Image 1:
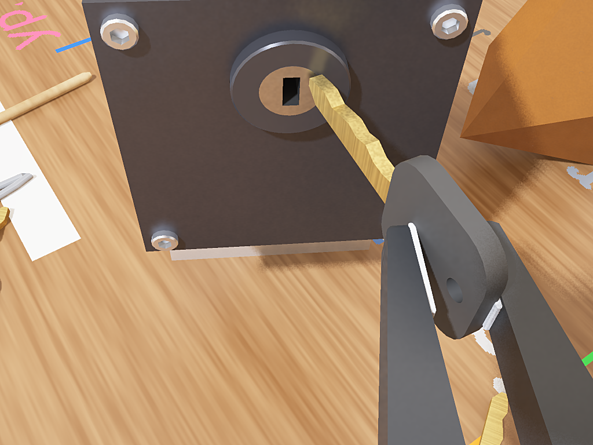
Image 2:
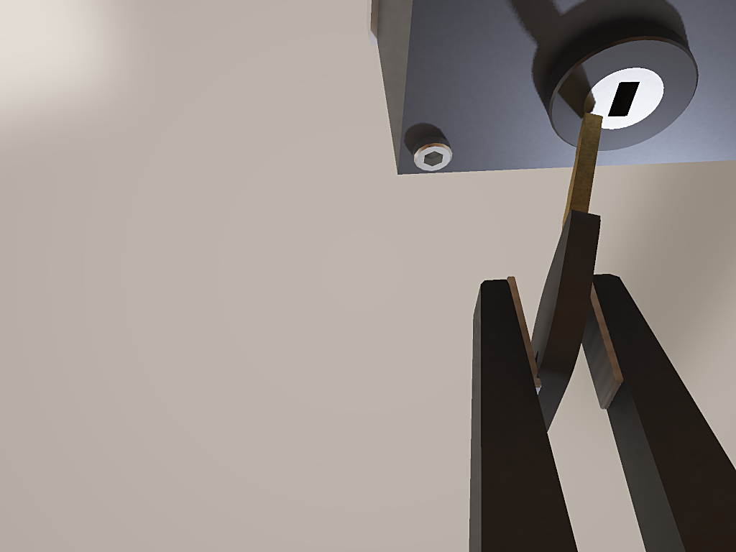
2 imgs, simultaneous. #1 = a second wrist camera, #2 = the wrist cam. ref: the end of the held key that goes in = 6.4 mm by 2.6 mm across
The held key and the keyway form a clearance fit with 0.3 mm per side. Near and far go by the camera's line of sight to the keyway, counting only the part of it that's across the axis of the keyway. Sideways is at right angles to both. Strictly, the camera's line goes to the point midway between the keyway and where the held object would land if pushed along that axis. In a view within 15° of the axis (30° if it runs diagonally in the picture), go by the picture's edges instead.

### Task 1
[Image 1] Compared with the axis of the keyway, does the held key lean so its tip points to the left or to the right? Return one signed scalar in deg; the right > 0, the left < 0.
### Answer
-20.5
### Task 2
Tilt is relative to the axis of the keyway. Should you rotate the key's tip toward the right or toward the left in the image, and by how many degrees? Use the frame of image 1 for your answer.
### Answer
Toward the right, 20.5°
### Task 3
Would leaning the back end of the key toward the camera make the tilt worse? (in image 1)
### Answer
No
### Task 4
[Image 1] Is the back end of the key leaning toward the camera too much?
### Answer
No
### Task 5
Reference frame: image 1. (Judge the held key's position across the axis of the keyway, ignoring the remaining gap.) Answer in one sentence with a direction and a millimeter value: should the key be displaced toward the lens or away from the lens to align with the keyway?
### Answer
It should be displaced 2.5 mm away from the lens.
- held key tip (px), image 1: (315, 80)
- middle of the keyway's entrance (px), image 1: (291, 91)
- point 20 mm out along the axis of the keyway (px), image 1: (300, 169)
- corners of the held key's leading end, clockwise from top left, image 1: (309, 78), (321, 74), (321, 82), (309, 85)
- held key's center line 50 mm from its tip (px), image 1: (468, 291)
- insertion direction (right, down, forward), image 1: [-0.08, -0.79, 0.60]
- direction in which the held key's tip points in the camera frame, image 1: [-0.44, -0.73, 0.52]
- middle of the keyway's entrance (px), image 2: (623, 99)
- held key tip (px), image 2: (591, 118)
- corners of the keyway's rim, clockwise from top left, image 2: (619, 81), (640, 81), (627, 115), (607, 116)
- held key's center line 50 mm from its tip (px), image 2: (547, 376)
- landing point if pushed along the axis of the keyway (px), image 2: (590, 115)
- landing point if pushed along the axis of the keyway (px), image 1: (315, 77)
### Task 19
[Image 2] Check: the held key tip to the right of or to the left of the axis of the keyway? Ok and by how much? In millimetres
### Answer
left, 5.4 mm
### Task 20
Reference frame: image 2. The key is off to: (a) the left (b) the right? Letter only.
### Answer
a
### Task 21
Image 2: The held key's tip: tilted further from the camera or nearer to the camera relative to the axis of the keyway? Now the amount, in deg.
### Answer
further, 11.9°
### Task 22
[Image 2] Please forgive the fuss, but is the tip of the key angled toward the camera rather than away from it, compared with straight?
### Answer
No
